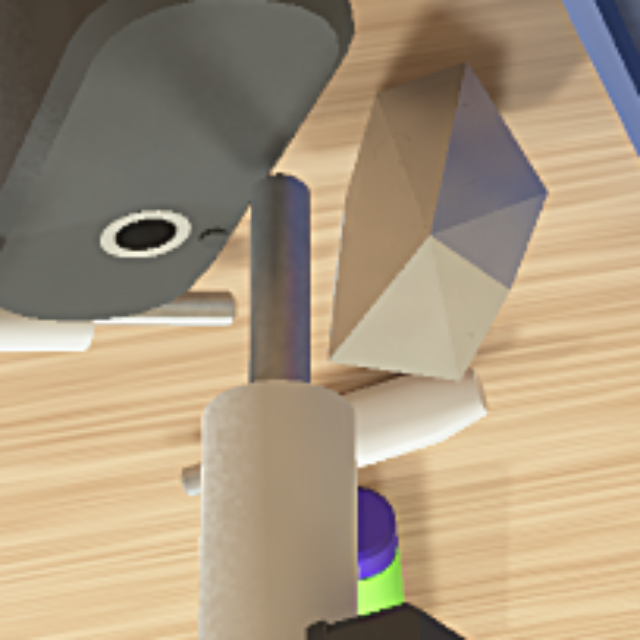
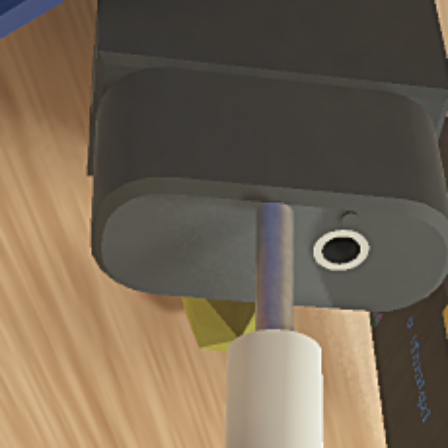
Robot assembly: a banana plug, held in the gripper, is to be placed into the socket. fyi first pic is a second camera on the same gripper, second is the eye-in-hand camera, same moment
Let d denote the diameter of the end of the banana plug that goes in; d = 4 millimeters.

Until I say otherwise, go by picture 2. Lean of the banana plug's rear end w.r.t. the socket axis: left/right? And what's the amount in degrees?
Left, 4°
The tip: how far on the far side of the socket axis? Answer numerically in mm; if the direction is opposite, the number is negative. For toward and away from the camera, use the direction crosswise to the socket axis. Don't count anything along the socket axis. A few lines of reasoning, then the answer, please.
Picture 2: tip at (274, 208), socket at (341, 250)
Picture 1: tip at (280, 185), socket at (145, 234)
Let g be the gap along the axis, d the offset away from picture 2's camera, and s the offset to the right in picture 2
s ≈ -6.9 mm
In picture 2 it looks -5.3 mm out along the axis: 0.7 g + 0.71 d + 0.02 s = -5.3
In picture 1 it looks 9.5 mm across the axis (right is positive): -0.99 d - 0.14 s = 9.5
Solving: g = 1.4 mm, d = -8.6 mm
Answer: -8.6
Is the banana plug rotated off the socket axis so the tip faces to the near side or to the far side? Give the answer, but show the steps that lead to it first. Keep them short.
Tip at (274, 208)
20 mm back along its center line: (274, 370)
If it were straight, that would be at (285, 346)
The difference has a component of 26.4 px to the far side
At about 6.56 px/mm, that's 26.4 / 6.56 = 4.0 mm
Its rear end leans asin(4.0 / 20) = 12° that way, so its tip points to the near side
Answer: Near side
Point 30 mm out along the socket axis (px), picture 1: (223, 638)
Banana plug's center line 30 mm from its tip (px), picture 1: (279, 591)
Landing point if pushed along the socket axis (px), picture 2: (274, 200)
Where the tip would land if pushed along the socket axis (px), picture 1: (276, 168)
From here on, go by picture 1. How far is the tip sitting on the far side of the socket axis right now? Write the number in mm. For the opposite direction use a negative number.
-5.3
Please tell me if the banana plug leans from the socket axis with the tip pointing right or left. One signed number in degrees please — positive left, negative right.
-11
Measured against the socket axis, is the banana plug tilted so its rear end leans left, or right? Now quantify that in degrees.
Left, 11°
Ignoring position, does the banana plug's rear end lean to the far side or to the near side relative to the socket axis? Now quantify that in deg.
Near side, 6°
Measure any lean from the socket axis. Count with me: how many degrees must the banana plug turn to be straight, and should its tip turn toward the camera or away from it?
6 degrees, toward the camera.
